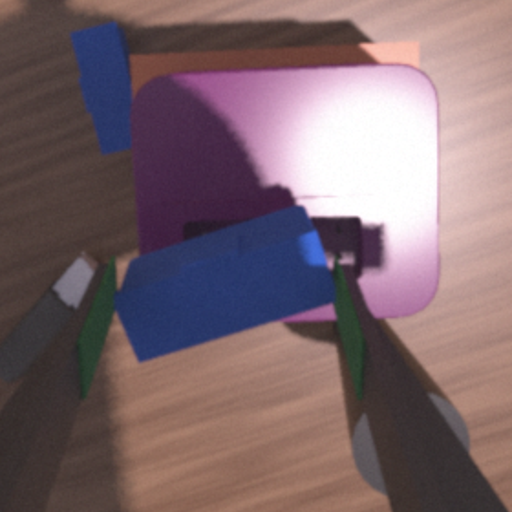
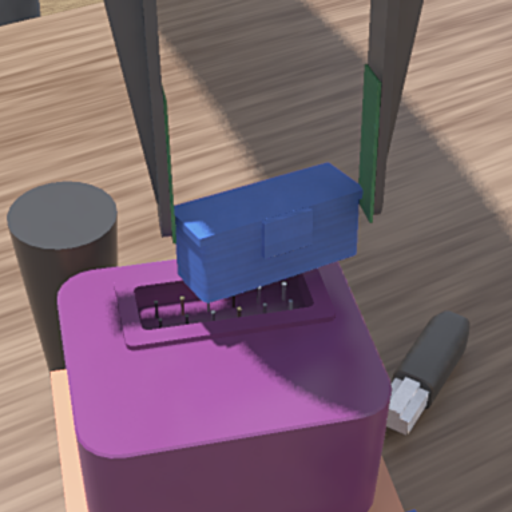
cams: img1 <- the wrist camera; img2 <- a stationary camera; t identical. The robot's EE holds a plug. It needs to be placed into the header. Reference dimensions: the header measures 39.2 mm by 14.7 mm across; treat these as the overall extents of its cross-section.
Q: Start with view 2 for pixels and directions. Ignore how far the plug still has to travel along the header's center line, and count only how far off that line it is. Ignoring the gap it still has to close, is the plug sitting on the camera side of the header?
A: No

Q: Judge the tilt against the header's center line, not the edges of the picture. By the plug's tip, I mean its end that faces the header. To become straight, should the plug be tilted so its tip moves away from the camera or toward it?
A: It should be tilted so its tip moves away from the camera.

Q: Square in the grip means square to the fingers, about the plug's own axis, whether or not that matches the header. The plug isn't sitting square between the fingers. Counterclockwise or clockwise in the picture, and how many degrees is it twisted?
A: Counterclockwise, 19°

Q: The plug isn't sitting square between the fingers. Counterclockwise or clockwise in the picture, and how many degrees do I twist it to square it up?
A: Clockwise, 19°

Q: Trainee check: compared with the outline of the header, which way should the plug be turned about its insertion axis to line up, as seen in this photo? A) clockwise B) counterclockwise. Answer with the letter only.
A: A

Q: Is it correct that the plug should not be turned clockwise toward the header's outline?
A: No

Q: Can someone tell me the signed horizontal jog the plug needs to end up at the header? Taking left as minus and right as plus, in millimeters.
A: -9.9 mm

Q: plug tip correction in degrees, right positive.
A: -2

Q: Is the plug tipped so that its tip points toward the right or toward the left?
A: Its tip points toward the right.
